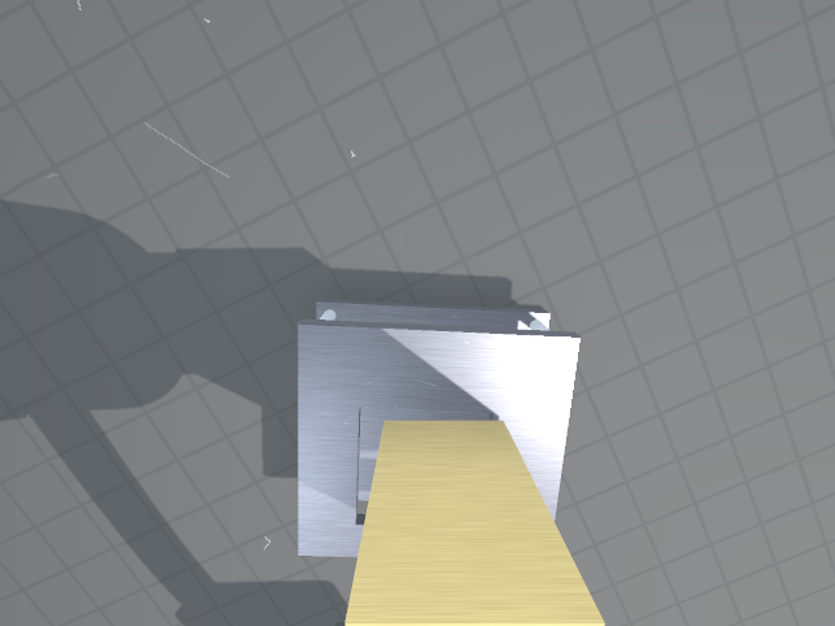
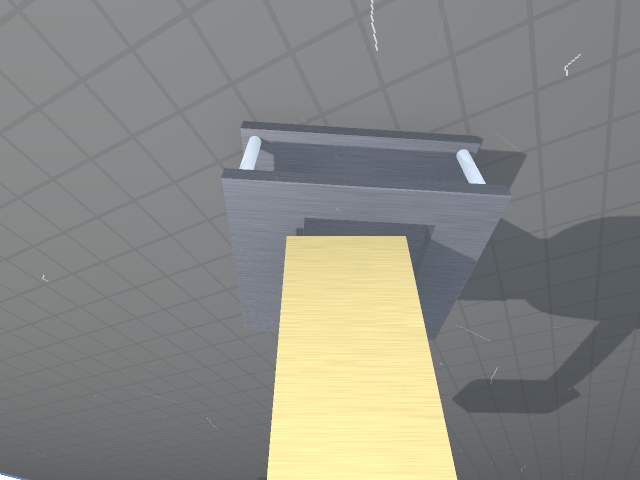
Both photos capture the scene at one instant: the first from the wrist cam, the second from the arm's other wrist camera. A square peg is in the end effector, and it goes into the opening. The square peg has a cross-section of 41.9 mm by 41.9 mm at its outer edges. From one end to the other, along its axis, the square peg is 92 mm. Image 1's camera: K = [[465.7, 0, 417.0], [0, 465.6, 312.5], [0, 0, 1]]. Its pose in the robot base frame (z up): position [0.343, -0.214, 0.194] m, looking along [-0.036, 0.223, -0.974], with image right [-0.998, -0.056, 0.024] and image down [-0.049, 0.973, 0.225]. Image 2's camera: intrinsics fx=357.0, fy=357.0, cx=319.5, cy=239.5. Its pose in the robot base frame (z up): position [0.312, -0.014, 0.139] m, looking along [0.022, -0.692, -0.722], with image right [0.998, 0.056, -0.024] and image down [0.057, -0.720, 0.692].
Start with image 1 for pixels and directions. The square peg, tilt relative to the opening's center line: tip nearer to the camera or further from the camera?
Further

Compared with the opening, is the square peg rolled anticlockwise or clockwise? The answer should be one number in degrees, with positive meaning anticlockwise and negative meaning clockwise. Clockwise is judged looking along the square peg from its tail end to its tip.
3

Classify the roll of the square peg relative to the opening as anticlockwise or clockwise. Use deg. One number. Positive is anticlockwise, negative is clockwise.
3

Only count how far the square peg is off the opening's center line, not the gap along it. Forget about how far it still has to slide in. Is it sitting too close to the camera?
No

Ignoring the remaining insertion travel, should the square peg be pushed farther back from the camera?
No.
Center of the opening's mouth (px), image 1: (422, 470)
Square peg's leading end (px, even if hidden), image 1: (443, 475)
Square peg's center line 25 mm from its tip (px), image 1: (447, 514)
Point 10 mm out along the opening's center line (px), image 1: (423, 486)
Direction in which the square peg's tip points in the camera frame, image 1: [0.00, -0.14, 0.99]
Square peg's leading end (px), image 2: (343, 268)
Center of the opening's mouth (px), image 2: (361, 265)
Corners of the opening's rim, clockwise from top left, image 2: (303, 217), (435, 225), (406, 303), (301, 298)
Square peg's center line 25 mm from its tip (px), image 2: (346, 326)
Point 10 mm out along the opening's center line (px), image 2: (362, 285)
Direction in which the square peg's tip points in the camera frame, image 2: [0.00, -0.75, 0.66]
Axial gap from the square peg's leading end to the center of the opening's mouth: 2.4 mm
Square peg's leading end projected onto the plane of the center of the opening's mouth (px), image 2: (343, 264)
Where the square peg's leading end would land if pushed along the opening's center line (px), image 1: (442, 471)
